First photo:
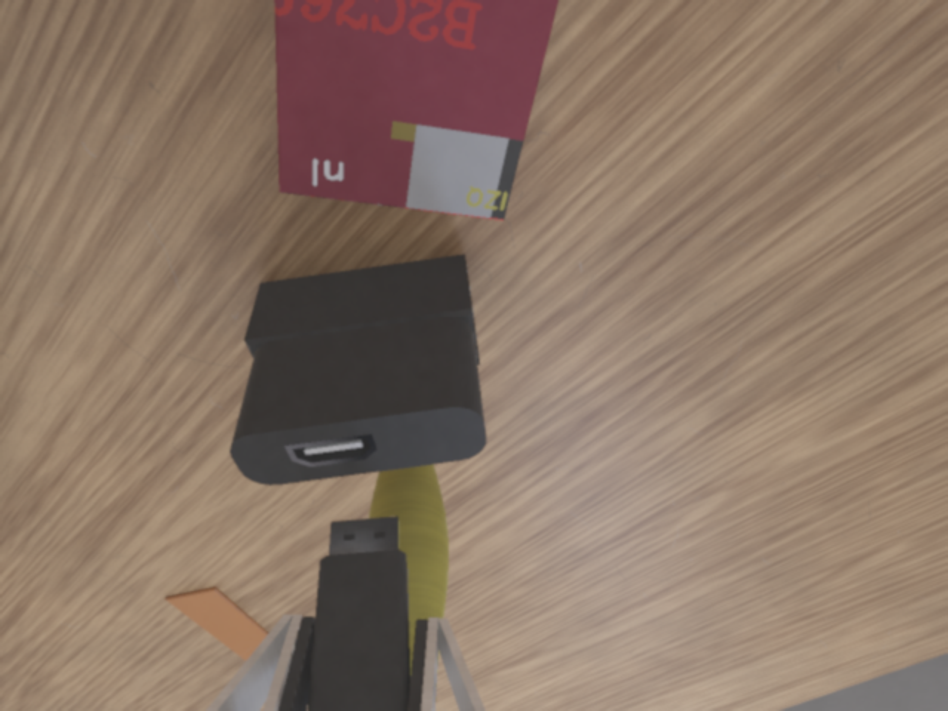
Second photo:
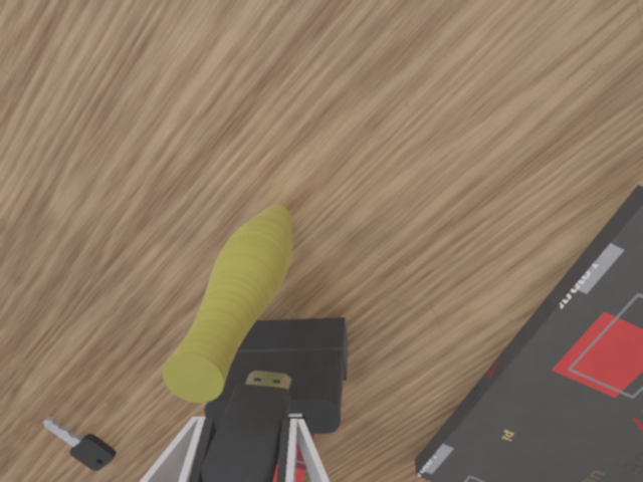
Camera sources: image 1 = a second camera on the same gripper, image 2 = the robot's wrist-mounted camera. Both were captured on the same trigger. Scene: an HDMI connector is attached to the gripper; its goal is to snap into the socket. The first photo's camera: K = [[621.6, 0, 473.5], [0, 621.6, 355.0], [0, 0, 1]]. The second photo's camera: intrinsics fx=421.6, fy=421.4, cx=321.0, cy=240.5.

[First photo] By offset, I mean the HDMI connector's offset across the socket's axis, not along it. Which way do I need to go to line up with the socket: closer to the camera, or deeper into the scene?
Closer to the camera.

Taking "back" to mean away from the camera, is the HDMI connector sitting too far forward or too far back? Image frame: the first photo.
too far back

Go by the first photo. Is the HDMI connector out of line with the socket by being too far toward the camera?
No

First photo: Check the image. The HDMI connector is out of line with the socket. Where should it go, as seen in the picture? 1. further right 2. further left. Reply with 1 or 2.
2

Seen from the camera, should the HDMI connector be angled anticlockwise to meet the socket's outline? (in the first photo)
Yes

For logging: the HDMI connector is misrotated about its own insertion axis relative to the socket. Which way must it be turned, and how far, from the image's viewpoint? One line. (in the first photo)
counterclockwise 8 degrees

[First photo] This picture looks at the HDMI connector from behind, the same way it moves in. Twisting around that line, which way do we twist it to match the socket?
Counterclockwise.
